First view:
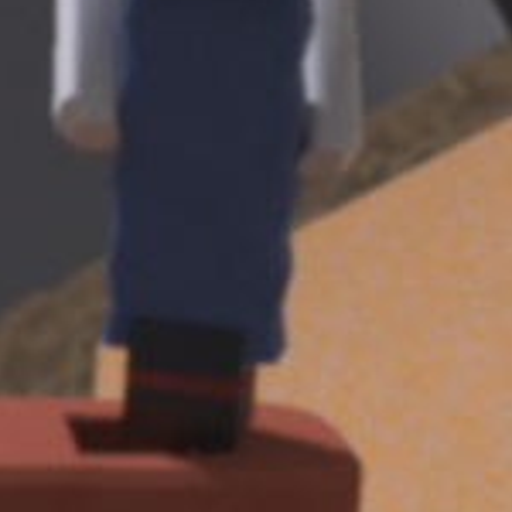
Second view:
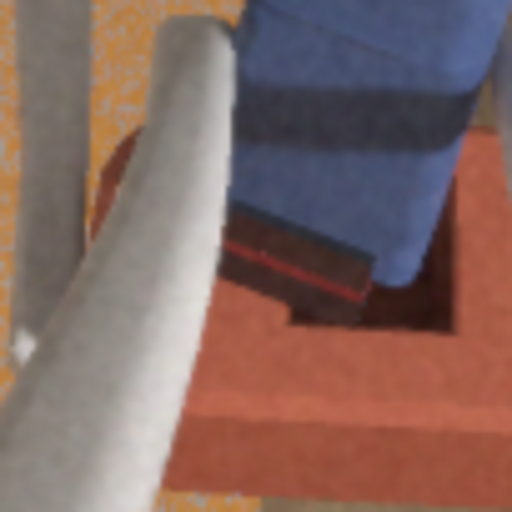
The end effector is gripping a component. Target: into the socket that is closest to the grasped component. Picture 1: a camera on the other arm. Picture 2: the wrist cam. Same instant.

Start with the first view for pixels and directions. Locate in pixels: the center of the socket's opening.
(138, 434)

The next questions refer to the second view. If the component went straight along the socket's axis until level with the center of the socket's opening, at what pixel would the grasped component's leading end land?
(308, 246)

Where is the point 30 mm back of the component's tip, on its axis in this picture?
(364, 41)

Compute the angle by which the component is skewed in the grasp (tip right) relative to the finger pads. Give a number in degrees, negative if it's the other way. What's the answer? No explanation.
-5

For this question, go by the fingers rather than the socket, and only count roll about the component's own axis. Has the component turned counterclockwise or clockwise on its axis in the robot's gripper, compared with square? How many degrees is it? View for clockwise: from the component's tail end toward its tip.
Clockwise, 20°

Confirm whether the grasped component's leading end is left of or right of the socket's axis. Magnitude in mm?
Left, 4 mm

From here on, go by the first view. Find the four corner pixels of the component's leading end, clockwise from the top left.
(145, 411), (250, 424), (232, 454), (123, 440)

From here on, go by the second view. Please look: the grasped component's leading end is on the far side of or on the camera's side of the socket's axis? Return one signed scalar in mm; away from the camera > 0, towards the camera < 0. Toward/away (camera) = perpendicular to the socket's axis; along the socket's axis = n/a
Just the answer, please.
-1

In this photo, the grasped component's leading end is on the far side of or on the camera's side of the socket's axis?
Camera's side

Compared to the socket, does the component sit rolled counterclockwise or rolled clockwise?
Clockwise

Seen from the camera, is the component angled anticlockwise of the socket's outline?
No

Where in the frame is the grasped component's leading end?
(308, 244)

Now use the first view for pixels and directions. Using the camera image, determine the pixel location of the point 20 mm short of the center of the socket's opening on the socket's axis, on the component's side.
(150, 216)

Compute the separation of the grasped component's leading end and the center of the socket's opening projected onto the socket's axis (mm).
0 mm

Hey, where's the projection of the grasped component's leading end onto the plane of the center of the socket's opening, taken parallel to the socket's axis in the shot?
(187, 434)

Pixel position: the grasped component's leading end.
(187, 432)

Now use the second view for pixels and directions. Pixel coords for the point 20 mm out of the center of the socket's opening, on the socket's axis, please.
(415, 120)

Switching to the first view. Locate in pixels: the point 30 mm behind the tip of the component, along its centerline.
(212, 101)

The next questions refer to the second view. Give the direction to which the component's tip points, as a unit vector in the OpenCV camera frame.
[-0.12, 0.59, 0.80]

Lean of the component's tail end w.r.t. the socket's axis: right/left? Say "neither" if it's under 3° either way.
neither

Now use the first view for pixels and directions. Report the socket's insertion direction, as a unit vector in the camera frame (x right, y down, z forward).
[-0.01, 0.97, 0.24]

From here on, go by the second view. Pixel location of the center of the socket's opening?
(371, 247)
